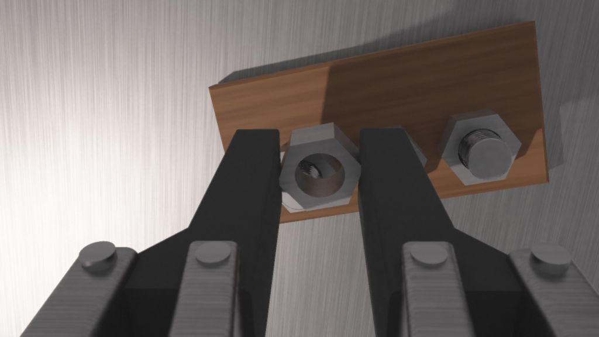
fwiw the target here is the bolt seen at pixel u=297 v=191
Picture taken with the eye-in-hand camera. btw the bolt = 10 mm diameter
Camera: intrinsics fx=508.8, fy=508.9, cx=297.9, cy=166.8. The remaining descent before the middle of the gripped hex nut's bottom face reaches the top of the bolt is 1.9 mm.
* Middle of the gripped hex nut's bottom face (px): [319, 157]
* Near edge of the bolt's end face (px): [304, 172]
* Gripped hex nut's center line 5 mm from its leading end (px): [319, 168]
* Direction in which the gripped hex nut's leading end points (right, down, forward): [0.04, -0.46, 0.89]
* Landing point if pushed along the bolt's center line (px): [320, 155]
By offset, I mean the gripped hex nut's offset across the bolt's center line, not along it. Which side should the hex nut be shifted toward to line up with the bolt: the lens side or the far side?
the far side
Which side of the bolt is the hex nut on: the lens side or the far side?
the lens side
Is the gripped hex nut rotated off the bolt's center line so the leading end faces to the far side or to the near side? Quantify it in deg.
Near side, 10°
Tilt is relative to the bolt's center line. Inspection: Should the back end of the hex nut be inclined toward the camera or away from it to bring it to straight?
The back end should be inclined 10° toward the camera.
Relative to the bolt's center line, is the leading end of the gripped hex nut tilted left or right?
Left
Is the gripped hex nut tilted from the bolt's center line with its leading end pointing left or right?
Left
